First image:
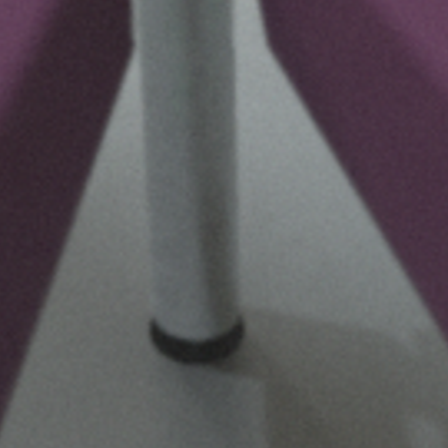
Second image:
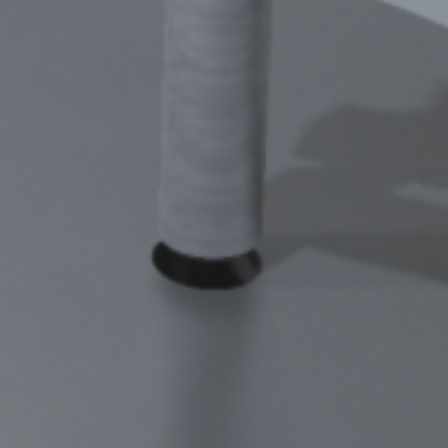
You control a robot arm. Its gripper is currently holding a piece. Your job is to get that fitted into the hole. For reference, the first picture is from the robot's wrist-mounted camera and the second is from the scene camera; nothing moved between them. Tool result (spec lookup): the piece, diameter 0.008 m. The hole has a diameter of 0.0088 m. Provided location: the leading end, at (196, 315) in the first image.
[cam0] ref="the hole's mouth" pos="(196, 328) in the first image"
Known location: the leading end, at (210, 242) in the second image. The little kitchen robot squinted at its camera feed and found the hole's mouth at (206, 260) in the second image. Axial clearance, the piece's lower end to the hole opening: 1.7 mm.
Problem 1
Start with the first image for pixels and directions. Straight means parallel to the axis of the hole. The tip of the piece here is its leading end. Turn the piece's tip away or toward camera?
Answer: away
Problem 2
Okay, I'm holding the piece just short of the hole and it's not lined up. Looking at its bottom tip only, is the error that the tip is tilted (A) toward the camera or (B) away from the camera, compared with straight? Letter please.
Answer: A
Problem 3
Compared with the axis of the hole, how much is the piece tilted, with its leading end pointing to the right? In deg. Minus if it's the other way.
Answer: -1
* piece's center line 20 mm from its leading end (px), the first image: (189, 128)
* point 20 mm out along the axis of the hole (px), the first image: (185, 152)
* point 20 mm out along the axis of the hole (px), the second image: (230, 33)
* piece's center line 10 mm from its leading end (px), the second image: (214, 127)
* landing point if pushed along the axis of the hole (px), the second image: (208, 260)
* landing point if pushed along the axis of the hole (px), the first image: (197, 329)
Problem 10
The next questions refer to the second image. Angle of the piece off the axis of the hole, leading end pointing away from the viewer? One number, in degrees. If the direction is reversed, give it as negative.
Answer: -2
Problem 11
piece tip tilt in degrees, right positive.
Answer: 3
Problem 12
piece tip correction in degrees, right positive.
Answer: -3
